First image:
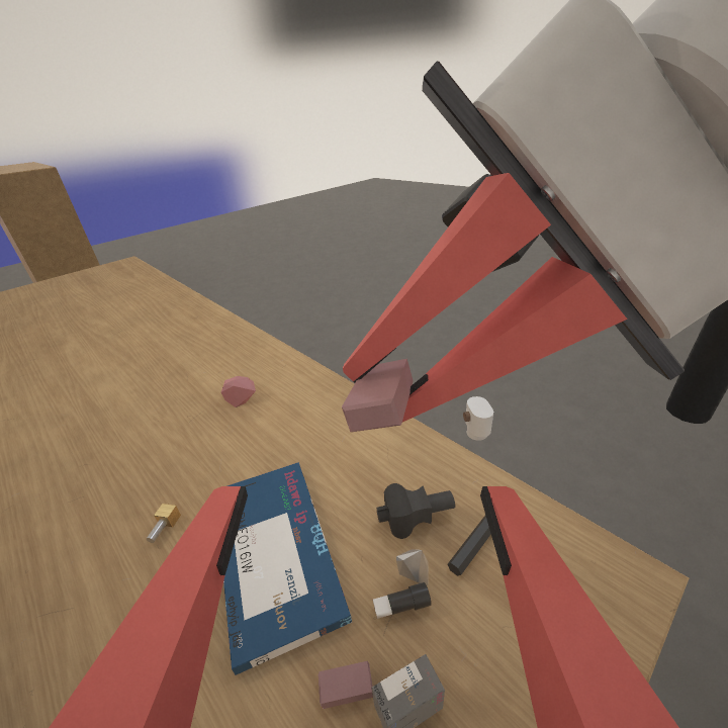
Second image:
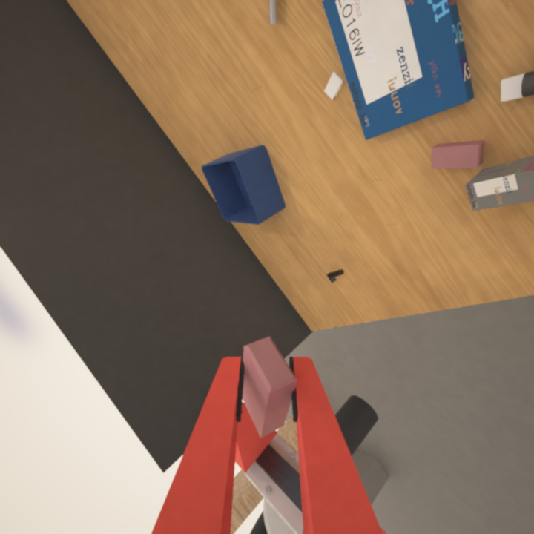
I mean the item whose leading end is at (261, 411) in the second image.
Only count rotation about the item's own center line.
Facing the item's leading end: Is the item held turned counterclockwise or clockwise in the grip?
Clockwise
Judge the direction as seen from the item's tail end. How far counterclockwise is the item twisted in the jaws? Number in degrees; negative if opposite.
28
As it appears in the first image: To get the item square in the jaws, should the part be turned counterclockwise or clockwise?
Counterclockwise
